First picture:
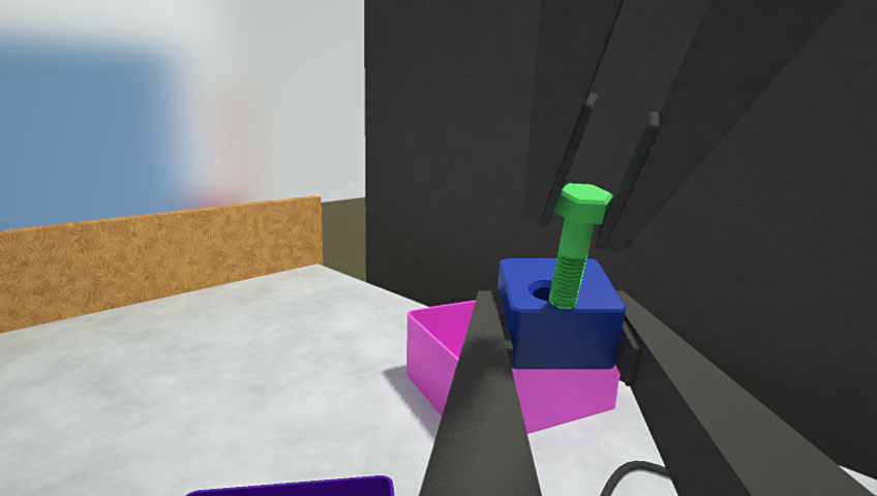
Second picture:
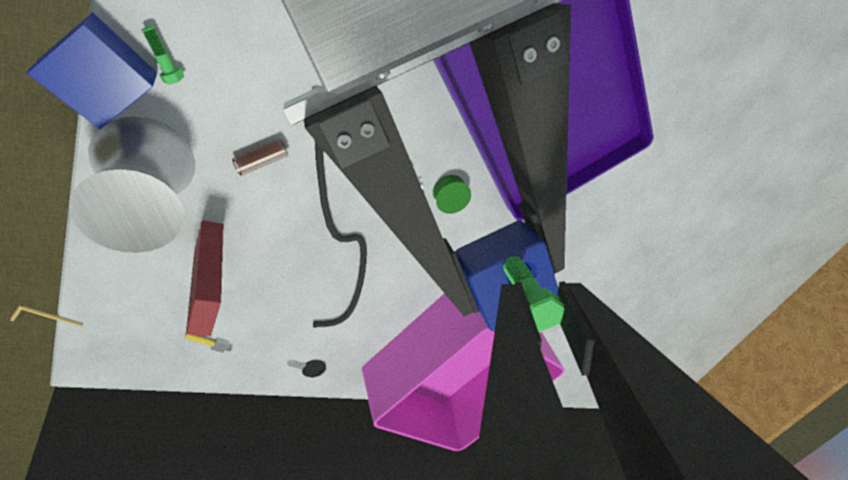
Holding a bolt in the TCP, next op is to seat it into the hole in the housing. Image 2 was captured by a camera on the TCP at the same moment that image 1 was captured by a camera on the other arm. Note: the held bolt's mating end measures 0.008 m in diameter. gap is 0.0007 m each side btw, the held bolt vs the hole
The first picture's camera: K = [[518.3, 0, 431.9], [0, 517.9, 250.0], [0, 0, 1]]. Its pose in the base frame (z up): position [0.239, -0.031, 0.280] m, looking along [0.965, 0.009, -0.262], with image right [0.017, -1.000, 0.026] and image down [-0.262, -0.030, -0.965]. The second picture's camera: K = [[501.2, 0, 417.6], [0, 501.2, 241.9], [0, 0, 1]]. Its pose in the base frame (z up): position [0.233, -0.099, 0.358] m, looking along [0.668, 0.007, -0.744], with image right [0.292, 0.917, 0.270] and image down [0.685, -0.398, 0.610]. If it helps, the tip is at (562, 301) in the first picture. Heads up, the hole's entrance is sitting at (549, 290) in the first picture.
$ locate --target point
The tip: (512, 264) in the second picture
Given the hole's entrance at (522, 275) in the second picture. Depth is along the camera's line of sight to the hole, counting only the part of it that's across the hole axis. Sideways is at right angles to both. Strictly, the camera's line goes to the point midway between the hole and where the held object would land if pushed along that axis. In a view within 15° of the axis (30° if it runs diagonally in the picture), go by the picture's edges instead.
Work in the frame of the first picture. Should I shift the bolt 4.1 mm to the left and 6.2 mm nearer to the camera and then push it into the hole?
Not yet. That move goes the wrong way. Tilt the bolt's back end 3.8° to the left, pivoting on its tip. Move the bolt 4.1 mm to the left and 6.2 mm further from the camera. Then guide it straight in.

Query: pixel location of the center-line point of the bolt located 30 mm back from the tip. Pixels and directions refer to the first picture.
(583, 205)

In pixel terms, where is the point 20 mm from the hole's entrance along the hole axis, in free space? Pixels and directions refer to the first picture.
(556, 229)

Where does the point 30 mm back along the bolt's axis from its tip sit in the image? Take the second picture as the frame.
(542, 309)

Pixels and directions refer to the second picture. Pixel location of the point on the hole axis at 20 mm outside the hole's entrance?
(544, 303)

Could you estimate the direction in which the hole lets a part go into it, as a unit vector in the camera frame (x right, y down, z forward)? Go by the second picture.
[-0.23, -0.45, 0.86]

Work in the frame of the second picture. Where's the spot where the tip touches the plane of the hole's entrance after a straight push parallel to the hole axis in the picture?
(512, 264)

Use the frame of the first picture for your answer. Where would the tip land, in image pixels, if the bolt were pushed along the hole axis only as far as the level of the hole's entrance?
(562, 303)
